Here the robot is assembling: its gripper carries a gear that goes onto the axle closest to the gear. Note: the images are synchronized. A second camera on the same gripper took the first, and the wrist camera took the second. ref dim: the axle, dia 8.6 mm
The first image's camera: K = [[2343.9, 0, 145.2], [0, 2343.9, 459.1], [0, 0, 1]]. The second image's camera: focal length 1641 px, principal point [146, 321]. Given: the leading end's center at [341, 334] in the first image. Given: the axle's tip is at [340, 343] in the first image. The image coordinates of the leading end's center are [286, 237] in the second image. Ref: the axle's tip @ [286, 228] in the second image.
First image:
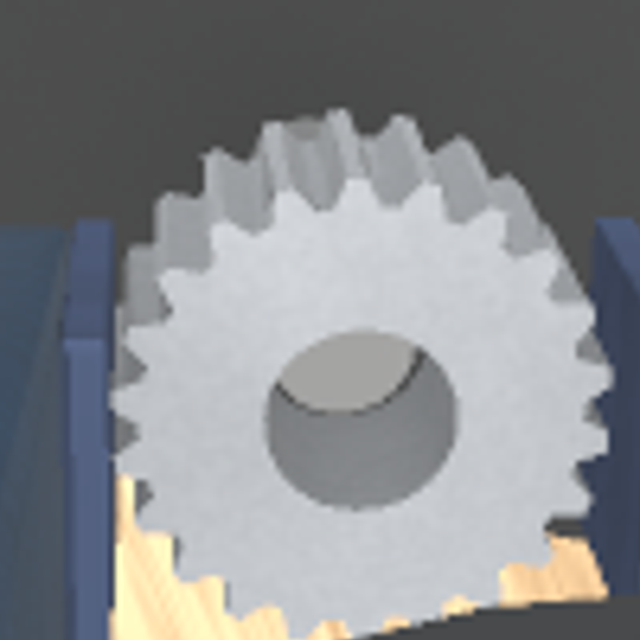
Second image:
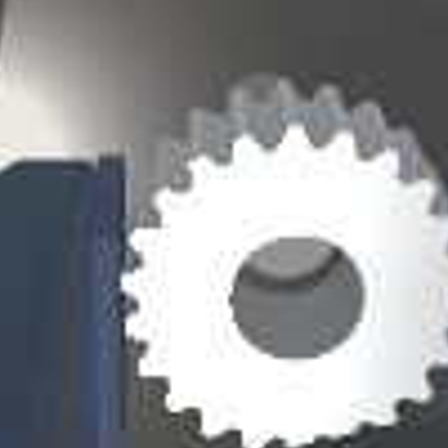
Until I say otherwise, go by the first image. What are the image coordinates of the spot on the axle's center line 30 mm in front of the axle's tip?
[387, 567]
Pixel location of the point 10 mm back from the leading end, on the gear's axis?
[355, 397]
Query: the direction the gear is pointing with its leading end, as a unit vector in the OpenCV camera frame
[0.00, -0.39, 0.92]
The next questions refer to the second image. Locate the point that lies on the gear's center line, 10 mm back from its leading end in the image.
[294, 281]
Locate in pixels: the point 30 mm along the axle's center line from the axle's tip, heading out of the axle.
[316, 382]
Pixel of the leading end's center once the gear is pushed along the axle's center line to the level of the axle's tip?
[285, 236]
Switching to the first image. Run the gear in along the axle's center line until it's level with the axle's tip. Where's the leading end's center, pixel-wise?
[341, 333]
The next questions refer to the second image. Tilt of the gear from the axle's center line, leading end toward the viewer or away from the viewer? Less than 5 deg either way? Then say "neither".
neither
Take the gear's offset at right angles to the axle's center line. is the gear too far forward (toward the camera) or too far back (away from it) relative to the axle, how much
too far back, 0.6 mm
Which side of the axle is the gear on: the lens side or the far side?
the far side
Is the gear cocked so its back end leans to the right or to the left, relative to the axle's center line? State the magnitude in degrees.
Left, 0.3 deg
